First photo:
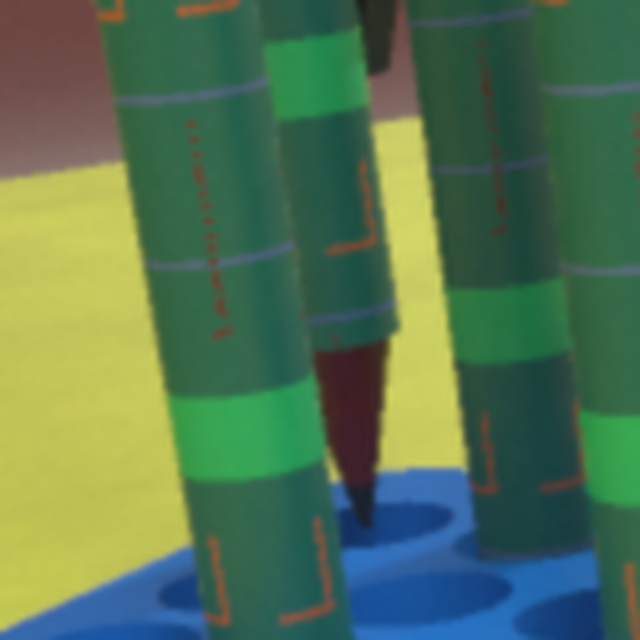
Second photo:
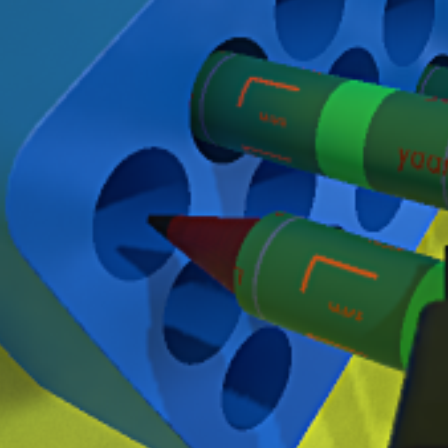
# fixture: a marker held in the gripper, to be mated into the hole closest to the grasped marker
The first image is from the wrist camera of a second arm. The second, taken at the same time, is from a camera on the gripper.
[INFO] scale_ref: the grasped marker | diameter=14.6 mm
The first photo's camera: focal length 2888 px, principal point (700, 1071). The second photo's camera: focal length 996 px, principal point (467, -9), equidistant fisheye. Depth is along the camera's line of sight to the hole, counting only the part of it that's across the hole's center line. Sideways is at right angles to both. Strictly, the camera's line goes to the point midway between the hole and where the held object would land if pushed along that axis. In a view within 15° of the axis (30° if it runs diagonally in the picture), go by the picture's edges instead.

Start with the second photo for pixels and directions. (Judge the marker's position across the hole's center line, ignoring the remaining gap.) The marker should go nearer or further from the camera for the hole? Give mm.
Nearer, 2 mm.
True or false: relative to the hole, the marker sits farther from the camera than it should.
True
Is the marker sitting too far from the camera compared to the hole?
Yes
